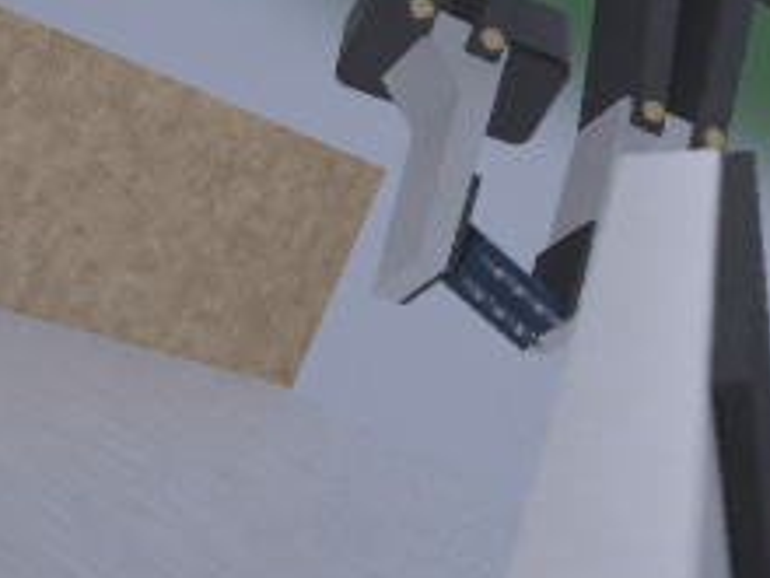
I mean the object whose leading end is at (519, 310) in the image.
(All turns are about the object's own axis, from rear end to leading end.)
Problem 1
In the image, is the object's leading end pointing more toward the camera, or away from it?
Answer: Toward
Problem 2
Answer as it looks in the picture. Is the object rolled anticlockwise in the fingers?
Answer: No
